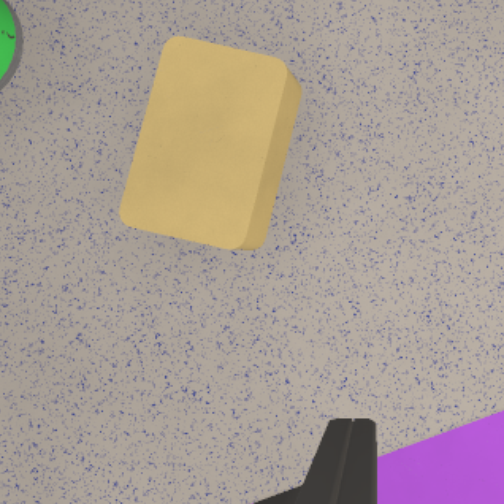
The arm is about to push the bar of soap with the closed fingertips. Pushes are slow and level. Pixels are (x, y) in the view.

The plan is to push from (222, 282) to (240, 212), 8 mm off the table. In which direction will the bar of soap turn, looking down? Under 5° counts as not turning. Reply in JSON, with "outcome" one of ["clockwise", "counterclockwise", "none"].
{"outcome": "counterclockwise"}
